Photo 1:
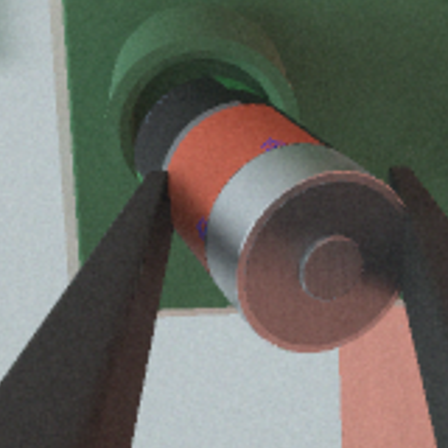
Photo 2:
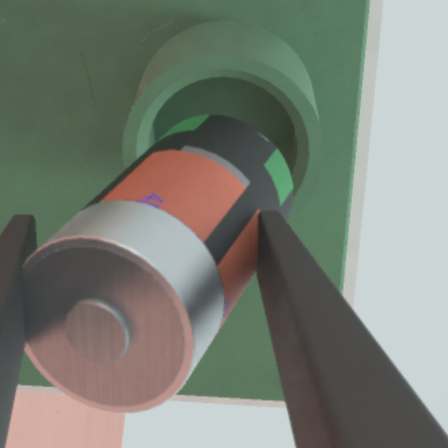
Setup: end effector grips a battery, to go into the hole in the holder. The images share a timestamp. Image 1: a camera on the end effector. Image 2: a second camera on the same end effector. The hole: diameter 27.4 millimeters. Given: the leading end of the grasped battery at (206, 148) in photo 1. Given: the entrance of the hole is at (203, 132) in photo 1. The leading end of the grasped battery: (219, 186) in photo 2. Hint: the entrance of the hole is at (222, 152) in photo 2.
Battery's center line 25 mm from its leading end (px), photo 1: (258, 198)
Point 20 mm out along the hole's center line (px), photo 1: (207, 172)
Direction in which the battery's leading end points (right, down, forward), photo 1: [-0.38, -0.30, 0.87]
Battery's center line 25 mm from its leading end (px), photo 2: (168, 247)
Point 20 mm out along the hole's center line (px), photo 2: (219, 194)
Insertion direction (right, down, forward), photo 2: [0.09, -0.37, 0.93]
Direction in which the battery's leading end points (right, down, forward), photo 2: [0.37, -0.37, 0.85]
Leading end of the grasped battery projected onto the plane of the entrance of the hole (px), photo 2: (221, 160)
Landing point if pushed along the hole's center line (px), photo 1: (203, 124)
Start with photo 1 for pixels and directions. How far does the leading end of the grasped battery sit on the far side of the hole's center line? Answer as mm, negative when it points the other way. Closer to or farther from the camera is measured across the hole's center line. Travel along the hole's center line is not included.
-1.5
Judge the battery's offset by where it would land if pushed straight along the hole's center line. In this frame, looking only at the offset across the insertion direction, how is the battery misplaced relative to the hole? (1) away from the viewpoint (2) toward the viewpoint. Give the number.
2
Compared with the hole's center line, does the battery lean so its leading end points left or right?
Left
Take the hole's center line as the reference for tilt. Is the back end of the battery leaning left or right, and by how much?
Right, 17°
